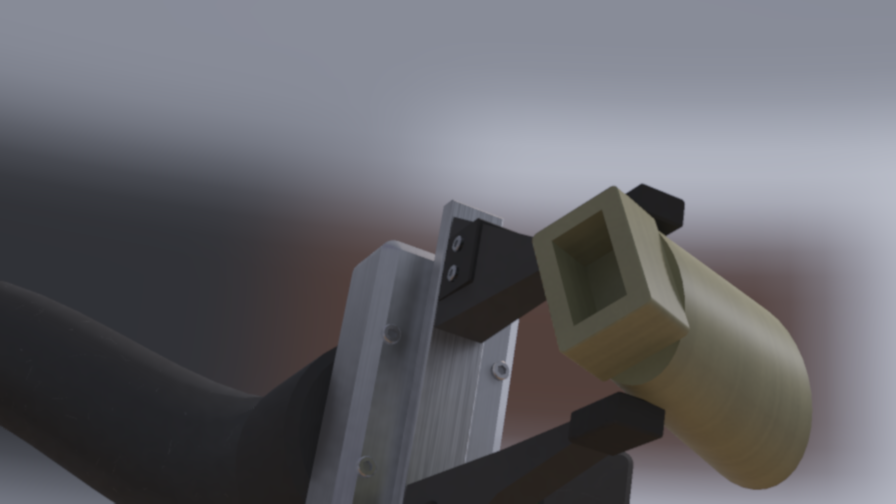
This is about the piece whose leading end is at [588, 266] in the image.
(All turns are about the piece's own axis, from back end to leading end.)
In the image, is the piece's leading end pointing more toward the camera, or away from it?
Toward
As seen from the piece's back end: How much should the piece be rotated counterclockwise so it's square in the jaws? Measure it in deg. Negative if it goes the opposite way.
23.2
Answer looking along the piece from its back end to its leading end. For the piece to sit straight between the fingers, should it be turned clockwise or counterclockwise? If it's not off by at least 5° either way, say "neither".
Counterclockwise
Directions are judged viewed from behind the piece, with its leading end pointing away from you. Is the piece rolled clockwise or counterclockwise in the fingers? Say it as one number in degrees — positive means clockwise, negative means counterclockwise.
23.2
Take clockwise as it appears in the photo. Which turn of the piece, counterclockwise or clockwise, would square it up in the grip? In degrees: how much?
Clockwise, 23.2°
